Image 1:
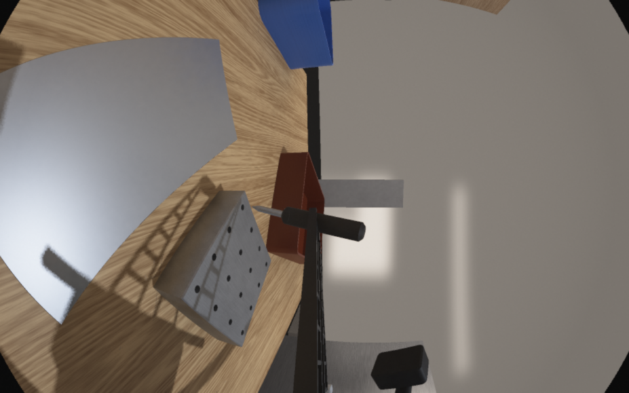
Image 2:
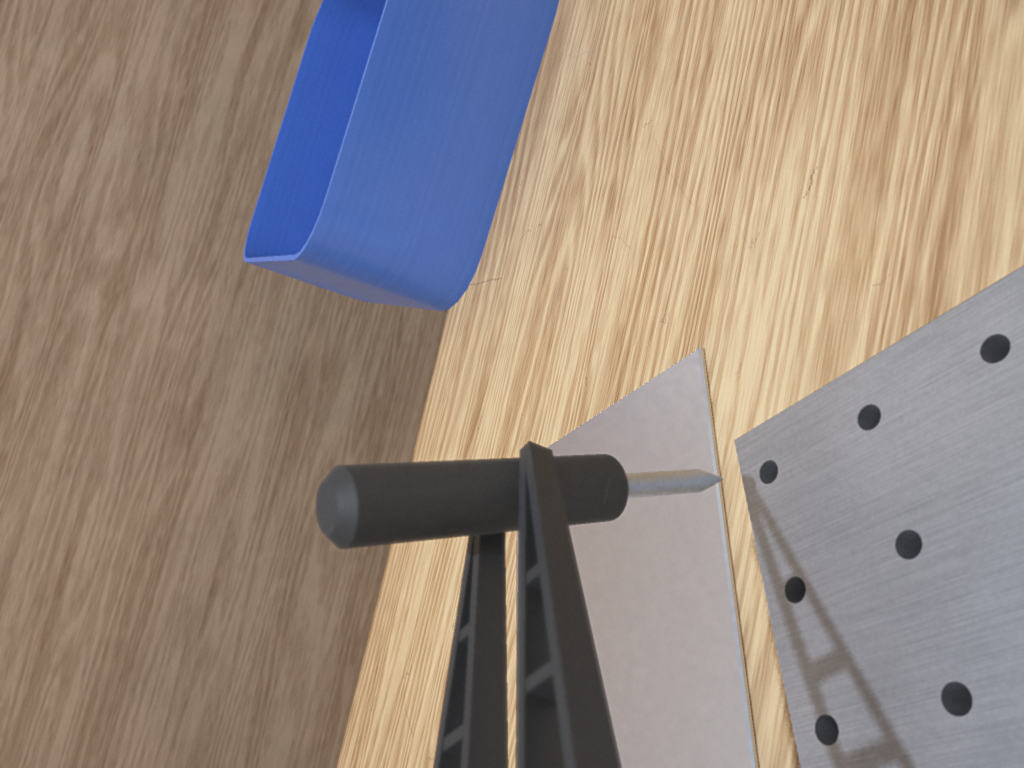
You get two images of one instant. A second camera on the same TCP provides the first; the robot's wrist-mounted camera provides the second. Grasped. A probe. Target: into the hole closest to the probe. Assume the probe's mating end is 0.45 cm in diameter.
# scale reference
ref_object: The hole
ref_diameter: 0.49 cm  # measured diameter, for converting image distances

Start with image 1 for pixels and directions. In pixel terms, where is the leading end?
[252, 206]

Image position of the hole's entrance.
[242, 207]

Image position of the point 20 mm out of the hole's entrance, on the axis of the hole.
[266, 208]

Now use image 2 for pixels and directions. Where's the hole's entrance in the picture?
[768, 472]

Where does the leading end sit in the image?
[721, 478]

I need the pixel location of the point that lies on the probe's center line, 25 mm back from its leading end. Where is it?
[626, 485]

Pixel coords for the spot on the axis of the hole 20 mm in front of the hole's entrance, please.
[692, 448]

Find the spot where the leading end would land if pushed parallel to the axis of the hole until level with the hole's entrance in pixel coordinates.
[759, 489]

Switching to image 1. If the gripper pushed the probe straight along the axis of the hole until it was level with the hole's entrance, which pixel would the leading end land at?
[240, 206]

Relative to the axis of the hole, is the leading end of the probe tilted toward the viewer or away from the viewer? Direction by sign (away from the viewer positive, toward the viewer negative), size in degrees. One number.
13

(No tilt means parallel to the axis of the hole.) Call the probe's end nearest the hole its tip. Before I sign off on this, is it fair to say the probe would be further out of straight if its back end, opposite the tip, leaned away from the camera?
No

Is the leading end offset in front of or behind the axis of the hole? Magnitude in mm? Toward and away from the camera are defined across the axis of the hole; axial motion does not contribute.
4.0 mm in front

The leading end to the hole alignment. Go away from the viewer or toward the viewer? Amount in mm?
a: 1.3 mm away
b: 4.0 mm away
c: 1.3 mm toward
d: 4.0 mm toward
b

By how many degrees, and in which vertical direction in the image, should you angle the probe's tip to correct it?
10° down
